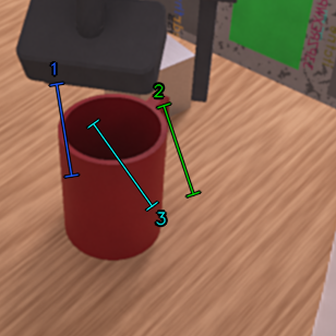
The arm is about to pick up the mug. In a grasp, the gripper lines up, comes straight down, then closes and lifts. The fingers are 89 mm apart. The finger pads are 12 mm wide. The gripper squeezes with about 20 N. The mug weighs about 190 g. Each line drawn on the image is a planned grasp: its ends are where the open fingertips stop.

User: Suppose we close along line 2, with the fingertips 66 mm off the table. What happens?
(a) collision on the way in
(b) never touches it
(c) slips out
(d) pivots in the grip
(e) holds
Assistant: a
